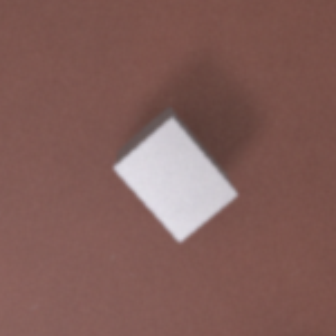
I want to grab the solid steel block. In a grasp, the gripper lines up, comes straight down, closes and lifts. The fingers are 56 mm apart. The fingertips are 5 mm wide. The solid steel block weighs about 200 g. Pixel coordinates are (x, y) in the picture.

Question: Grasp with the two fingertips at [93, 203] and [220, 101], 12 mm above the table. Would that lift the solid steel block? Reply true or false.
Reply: true
